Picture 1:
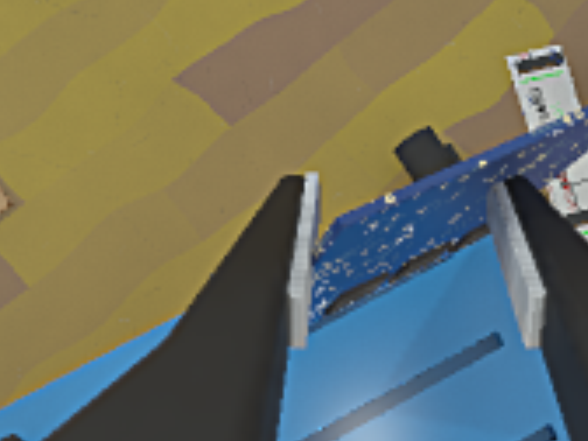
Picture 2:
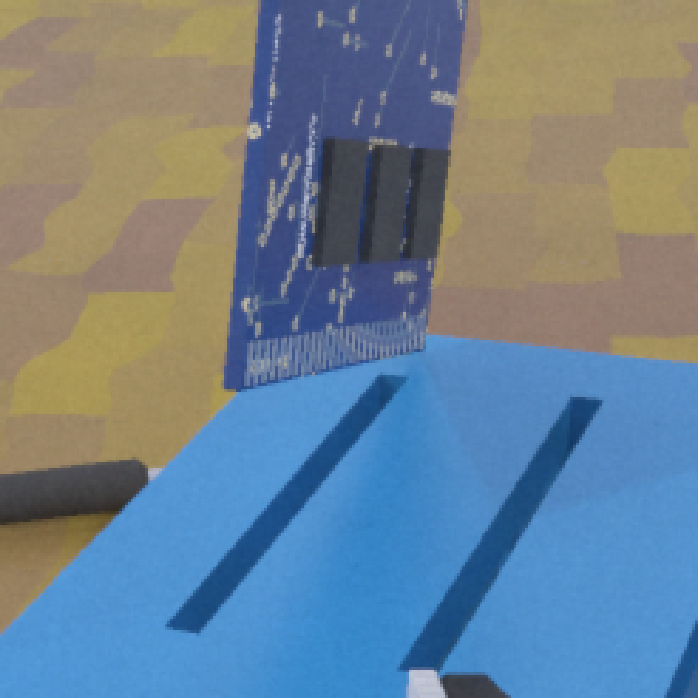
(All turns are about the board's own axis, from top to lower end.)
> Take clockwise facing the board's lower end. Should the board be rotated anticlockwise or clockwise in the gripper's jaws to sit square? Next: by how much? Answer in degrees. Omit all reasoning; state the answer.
30° anticlockwise
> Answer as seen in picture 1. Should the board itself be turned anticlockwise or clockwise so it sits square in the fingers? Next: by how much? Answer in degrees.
30° clockwise
